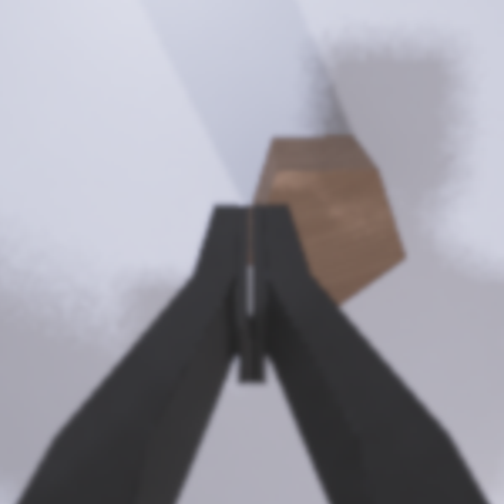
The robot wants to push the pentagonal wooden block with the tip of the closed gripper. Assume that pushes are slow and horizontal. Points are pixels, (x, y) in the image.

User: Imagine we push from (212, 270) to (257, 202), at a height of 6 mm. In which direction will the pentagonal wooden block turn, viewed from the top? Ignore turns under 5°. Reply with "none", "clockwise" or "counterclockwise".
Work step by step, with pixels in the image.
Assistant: In the image, it goes mostly up.
The center of mass is at (320, 211). Projected to the push's height, it's at (315, 196).
The push's line passes left of the center of mass.
Pushing up, left of the center of mass, turns it clockwise.
Answer: clockwise
